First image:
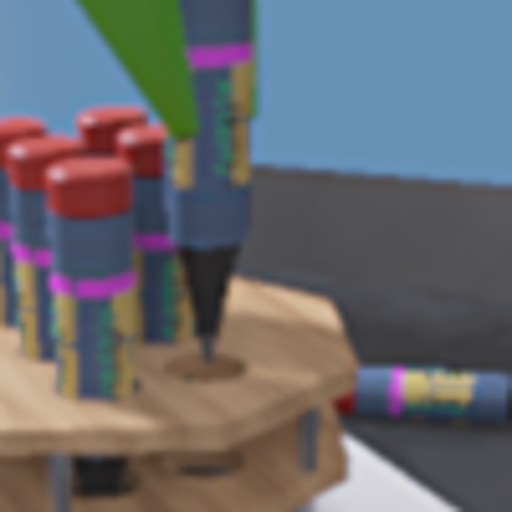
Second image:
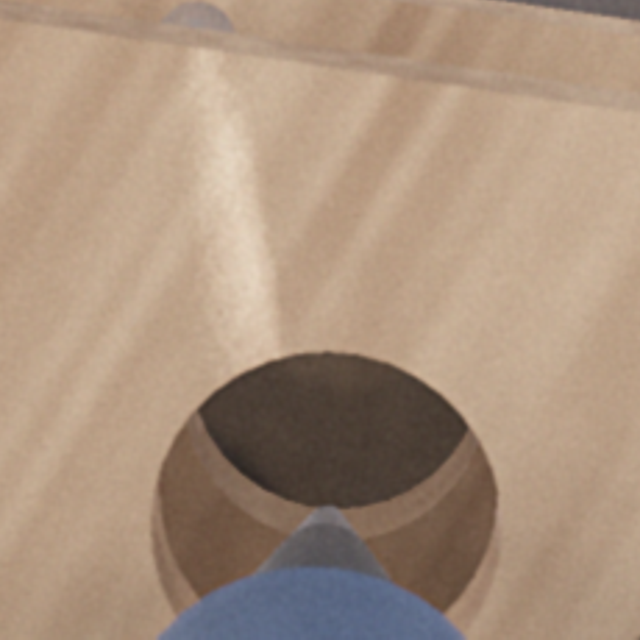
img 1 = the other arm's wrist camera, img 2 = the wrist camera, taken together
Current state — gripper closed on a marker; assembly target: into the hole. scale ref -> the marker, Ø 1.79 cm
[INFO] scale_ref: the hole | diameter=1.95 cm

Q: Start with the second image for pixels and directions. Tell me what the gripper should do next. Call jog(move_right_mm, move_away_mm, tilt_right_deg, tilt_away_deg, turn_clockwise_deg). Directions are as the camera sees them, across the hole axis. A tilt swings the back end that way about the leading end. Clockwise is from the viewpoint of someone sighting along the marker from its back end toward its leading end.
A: jog(0.0, 0.7, 0, 0, 0)
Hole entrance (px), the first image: (205, 367)
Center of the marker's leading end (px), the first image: (208, 363)
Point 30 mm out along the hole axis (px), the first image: (206, 240)
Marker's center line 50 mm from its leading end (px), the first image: (208, 143)
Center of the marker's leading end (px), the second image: (327, 522)
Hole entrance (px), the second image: (326, 526)
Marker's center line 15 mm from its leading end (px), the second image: (320, 632)
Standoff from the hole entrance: 1 mm
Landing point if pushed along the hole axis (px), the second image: (327, 514)
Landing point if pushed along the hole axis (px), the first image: (208, 368)
